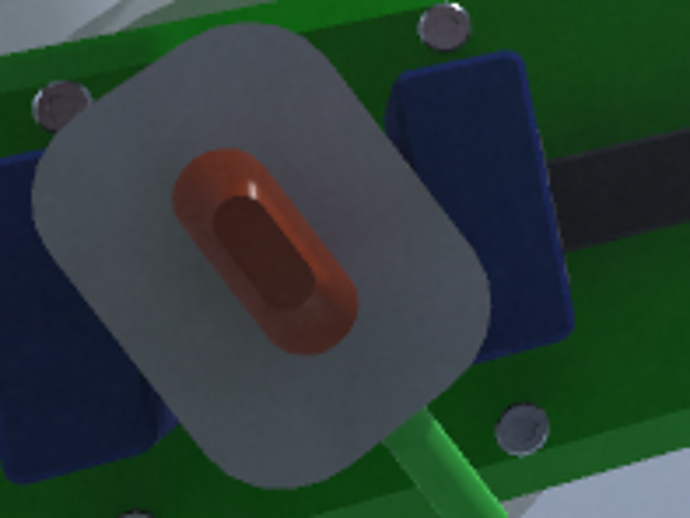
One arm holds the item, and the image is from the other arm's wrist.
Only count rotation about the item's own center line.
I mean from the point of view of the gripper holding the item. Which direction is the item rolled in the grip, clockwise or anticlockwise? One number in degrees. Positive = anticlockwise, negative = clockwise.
-25
